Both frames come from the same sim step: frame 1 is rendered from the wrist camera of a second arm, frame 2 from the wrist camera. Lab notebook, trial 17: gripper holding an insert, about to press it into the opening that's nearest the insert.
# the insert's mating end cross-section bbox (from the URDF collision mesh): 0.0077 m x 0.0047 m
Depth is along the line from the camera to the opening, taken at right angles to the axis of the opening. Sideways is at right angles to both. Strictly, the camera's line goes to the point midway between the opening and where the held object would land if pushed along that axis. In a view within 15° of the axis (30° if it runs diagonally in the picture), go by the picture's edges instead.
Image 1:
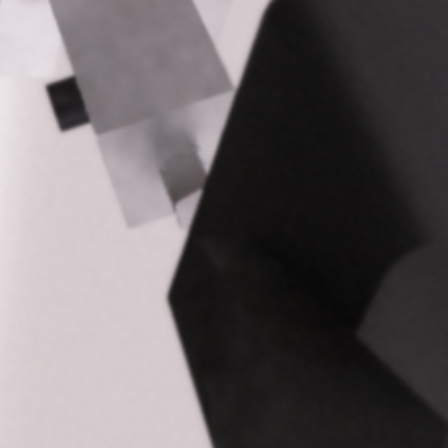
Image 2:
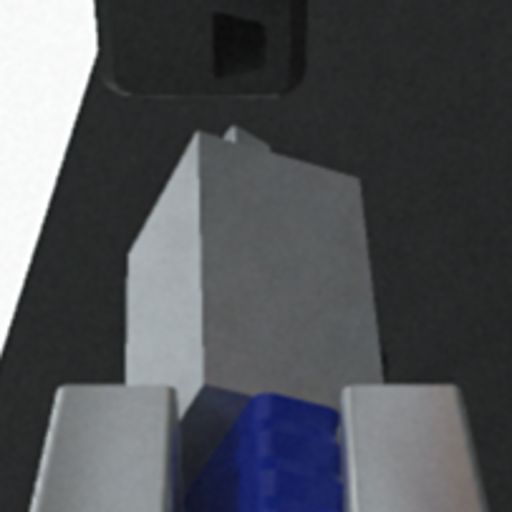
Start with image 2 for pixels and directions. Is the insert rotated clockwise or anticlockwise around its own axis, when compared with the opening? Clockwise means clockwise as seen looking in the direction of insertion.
Clockwise
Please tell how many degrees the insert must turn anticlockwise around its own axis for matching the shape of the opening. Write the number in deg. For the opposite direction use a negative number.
24
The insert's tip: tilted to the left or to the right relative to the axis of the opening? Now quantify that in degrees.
2° left
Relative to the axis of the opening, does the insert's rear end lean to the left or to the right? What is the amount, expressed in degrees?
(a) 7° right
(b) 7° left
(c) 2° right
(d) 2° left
c
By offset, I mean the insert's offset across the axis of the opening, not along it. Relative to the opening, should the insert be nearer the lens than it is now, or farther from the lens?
Nearer
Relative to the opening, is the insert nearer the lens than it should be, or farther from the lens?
Farther
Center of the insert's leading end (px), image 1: [199, 211]
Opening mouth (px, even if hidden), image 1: [236, 251]
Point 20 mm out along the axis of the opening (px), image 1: [188, 119]
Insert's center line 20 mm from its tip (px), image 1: [150, 92]
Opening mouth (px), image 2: [239, 46]
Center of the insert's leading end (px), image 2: [238, 158]
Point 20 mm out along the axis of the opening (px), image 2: [237, 193]
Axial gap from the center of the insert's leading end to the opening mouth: 10.5 mm
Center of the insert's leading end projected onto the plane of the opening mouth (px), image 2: [239, 84]
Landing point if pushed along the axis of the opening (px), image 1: [224, 283]
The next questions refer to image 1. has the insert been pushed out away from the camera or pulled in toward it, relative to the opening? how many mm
pushed out away from the camera, 4.3 mm
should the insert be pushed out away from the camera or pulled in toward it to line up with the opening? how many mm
pulled in toward the camera, 4.3 mm
